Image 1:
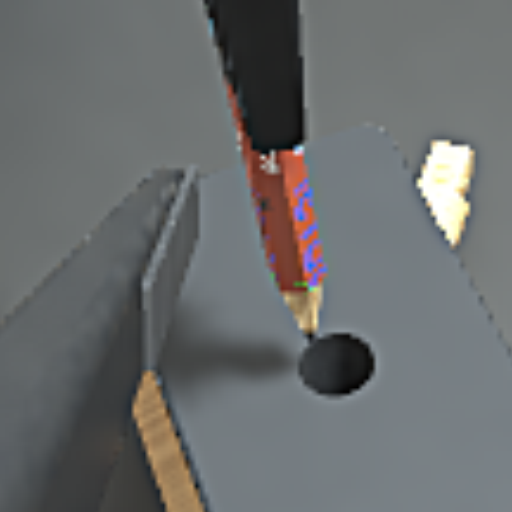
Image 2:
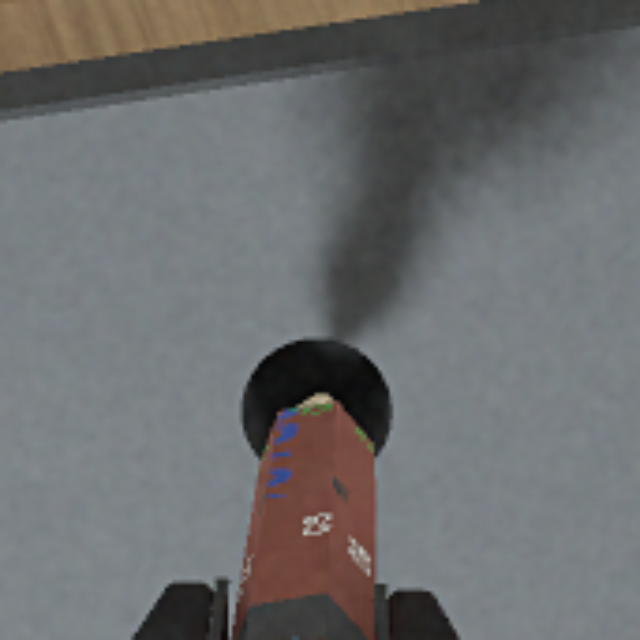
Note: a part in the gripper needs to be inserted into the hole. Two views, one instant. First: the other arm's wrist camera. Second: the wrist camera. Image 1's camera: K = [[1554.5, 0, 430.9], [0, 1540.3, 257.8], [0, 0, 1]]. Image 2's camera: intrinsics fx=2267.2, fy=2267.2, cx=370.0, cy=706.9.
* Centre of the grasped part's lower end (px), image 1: (312, 341)
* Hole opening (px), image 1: (336, 364)
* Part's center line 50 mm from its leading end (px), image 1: (275, 167)
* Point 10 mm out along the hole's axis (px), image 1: (331, 334)
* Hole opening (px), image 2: (316, 412)
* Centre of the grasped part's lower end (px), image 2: (321, 396)
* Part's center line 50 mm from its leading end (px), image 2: (309, 558)
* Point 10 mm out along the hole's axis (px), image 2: (316, 440)
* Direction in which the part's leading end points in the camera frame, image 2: [0.00, -0.36, 0.93]
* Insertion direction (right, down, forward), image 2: [-0.02, -0.38, 0.93]
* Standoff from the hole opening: 8 mm
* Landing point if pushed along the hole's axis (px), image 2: (321, 375)
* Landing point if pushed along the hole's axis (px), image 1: (317, 366)

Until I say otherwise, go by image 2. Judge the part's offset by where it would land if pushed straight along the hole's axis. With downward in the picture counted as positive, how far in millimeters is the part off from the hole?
-4 mm

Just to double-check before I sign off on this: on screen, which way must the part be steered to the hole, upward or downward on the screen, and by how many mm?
Downward, 4 mm

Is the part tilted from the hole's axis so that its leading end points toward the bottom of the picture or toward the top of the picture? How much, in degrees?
Down, 0.8°
